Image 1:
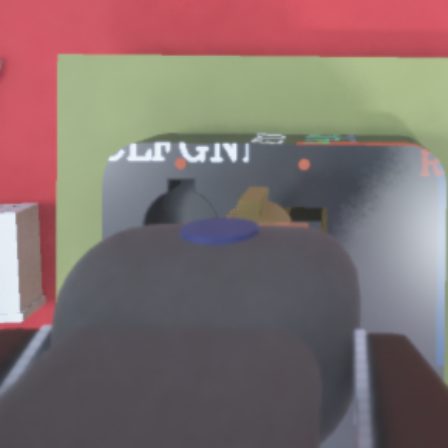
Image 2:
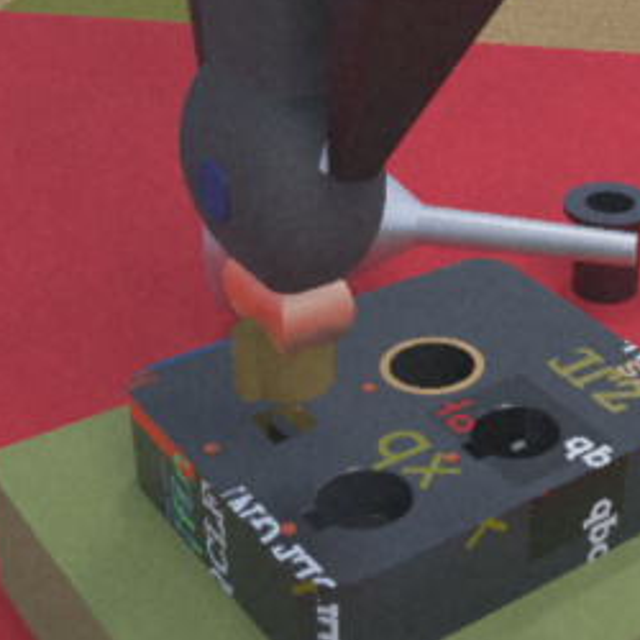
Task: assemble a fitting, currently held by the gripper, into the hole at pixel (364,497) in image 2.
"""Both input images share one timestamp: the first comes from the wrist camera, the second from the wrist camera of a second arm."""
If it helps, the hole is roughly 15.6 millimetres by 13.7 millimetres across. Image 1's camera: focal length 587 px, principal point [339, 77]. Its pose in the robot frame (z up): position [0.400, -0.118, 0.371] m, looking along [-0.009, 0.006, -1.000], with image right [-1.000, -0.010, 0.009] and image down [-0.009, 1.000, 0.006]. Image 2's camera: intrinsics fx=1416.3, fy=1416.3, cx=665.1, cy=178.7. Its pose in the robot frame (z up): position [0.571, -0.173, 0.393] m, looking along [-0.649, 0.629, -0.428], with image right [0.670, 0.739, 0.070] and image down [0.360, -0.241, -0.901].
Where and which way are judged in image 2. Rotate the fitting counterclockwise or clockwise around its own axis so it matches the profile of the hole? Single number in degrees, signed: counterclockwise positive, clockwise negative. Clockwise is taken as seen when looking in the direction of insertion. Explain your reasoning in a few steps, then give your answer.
Across its leading end, its midline runs from [249, 396] to [333, 365]
Matched to the hole, that would run from [249, 396] to [333, 365]
So it's rolled about 0°
=> 0
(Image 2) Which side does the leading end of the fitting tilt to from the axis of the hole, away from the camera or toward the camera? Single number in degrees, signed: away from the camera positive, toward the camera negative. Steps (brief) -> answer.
If it were straight, the fitting would be seen about 57° from end-on
It's seen about 57° from end-on
Its rear end leans 57 - 57 = 0°
=> 0
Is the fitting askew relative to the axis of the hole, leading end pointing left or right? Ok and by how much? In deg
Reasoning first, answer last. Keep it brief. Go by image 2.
Leading end at [292, 380]
50 mm back along its center line: [275, 55]
If it were straight, that would be at [275, 55]
The difference has a component of 0.0 px left
At about 8.04 px/mm, that's 0.0 / 8.04 = 0.0 mm
Its rear end leans asin(0.0 / 50) = 0° that way
=> 0°
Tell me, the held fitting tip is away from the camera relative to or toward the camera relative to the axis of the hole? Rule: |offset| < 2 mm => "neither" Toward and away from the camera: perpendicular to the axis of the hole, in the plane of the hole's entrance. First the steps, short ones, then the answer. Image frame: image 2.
Image 2: leading end at [292, 380], hole at [364, 497]
Image 1: leading end at [258, 235], hole at [180, 227]
Let g be the gap along the axis, d the offset away from image 2's camera, and s the offset to the right in image 2
s ≈ -9.4 mm
In image 2 it looks 17.1 mm out along the axis: 0.79 g + 0.62 d + 0.02 s = 17.1
In image 1 it looks 9.9 mm across the axis (right is positive): 0.96 d + 0.27 s = 9.9
Solving: g = 11.7 mm, d = 13.0 mm
=> away
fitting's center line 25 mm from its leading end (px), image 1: [231, 292]
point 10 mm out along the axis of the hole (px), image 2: [363, 439]
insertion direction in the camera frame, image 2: [-0.07, 0.90, 0.43]
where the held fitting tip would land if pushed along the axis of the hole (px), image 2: [295, 448]
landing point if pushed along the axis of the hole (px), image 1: [266, 217]
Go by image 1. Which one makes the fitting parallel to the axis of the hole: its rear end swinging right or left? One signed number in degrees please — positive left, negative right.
0
